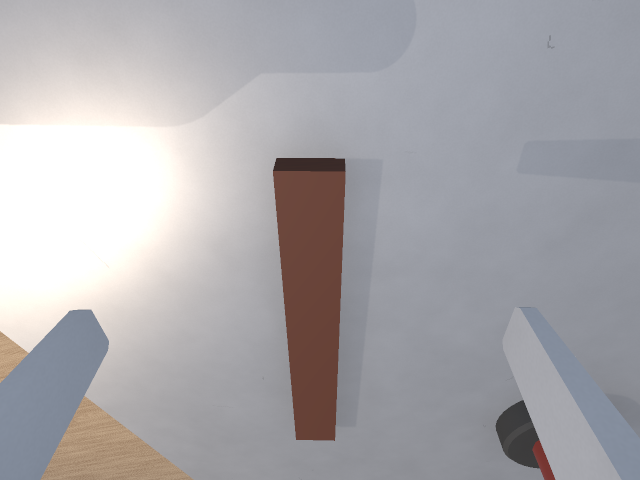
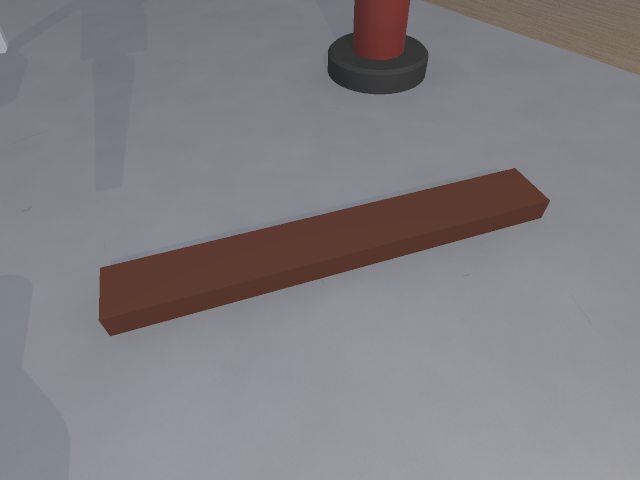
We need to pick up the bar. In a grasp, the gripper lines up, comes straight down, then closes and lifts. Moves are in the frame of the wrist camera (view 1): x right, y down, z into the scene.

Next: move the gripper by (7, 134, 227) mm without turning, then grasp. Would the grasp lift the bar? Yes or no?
Yes

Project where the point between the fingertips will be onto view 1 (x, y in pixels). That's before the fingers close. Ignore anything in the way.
(322, 424)

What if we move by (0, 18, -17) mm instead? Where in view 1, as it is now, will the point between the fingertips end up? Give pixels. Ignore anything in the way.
(295, 438)
